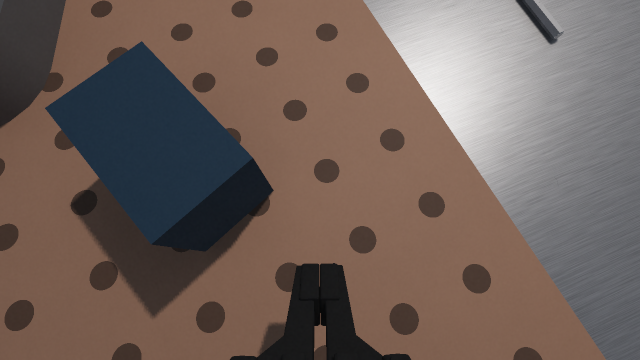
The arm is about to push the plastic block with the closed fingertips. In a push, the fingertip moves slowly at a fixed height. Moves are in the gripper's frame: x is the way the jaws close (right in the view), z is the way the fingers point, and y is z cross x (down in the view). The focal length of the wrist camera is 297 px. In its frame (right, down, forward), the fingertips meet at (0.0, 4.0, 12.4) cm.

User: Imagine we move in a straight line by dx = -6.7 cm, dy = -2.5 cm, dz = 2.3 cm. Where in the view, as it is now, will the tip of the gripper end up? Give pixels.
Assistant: (170, 199)

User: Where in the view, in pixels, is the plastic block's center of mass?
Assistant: (176, 155)

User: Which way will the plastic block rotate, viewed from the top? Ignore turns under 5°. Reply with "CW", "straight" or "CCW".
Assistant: CW

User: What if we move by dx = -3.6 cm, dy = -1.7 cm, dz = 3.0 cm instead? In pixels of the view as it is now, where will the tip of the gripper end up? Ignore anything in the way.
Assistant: (244, 204)

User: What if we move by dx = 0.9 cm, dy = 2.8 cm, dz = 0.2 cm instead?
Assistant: (339, 318)

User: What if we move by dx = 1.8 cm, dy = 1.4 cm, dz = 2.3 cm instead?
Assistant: (355, 262)

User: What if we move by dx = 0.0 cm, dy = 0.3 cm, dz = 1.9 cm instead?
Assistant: (319, 251)

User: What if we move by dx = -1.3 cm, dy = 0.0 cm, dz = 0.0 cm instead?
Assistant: (287, 277)

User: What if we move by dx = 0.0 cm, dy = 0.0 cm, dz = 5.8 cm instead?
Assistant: (319, 204)

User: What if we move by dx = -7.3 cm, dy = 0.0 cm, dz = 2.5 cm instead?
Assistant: (172, 240)
